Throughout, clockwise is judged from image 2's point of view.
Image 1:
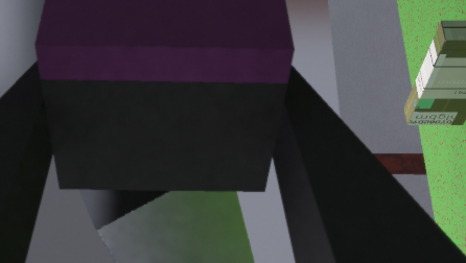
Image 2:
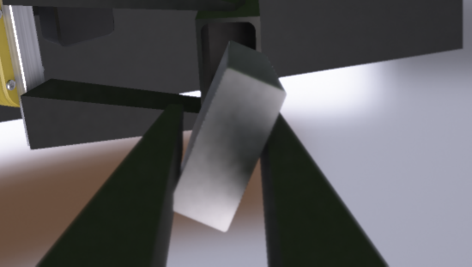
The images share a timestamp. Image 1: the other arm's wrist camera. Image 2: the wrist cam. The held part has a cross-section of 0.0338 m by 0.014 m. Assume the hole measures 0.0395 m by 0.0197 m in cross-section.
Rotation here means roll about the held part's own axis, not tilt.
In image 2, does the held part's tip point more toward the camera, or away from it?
Away
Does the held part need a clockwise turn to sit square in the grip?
No
